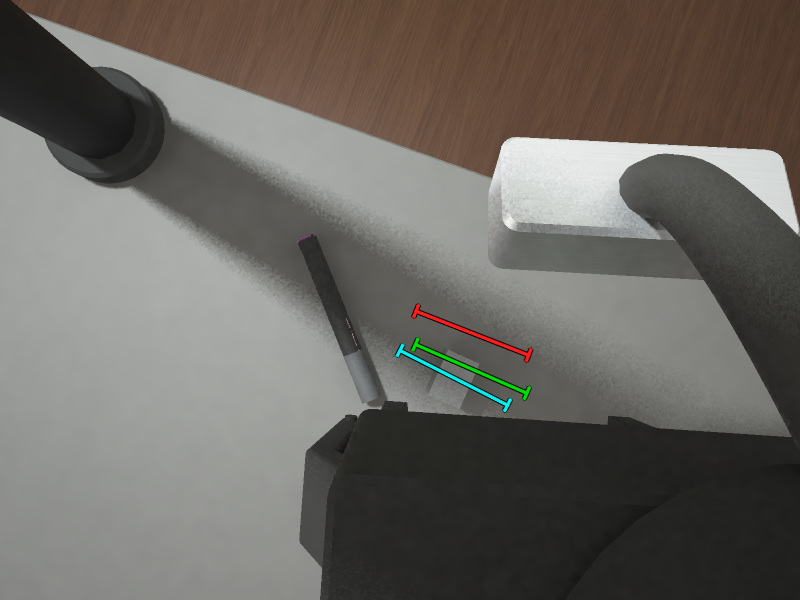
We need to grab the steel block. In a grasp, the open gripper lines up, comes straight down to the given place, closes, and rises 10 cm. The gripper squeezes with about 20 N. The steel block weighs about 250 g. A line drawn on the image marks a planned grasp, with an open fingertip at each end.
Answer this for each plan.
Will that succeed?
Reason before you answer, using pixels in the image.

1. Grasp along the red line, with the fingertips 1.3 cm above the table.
Open fingertips: (416, 311) and (528, 355)
Way in: clear.
Between the pads: nothing. They close 0.7 cm to the side of it.
Answer: No
